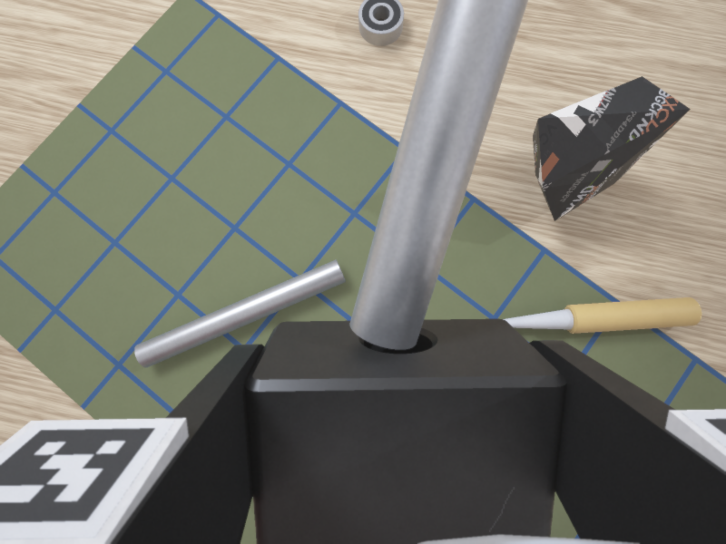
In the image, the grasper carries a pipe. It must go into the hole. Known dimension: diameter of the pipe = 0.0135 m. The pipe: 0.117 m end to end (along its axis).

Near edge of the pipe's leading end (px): [382, 346]
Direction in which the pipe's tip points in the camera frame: [-0.25, 0.93, 0.28]
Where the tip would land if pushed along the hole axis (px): [383, 341]
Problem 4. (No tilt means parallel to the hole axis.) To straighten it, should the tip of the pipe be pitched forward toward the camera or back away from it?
The tip should be pitched forward toward the camera.
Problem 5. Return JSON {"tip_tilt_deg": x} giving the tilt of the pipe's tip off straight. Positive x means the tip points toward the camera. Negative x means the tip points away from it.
{"tip_tilt_deg": -3}
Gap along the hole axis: 2.0 mm
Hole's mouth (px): [397, 337]
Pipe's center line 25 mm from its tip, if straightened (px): [383, 203]
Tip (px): [383, 331]
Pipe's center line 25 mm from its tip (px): [420, 208]
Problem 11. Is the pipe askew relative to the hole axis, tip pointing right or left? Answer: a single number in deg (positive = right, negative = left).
-15
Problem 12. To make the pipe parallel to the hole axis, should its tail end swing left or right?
Left
